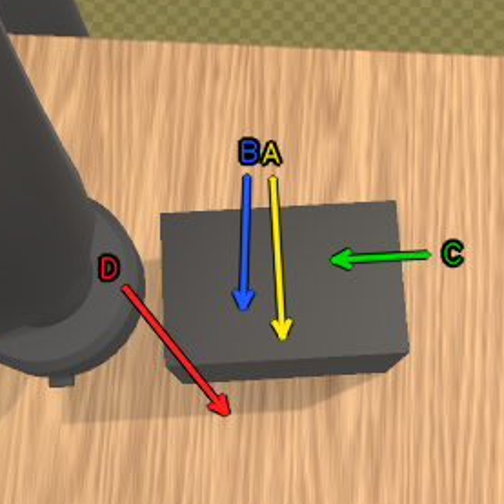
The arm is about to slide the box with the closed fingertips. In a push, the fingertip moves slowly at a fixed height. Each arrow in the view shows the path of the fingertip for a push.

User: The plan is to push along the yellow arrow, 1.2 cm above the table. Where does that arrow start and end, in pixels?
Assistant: From (273, 179) to (282, 336)

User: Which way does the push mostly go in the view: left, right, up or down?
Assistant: down

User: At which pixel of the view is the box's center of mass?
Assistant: (281, 298)

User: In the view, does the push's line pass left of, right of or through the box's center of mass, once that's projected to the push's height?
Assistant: Through it

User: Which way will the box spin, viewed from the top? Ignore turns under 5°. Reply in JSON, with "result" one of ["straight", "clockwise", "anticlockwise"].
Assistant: {"result": "straight"}
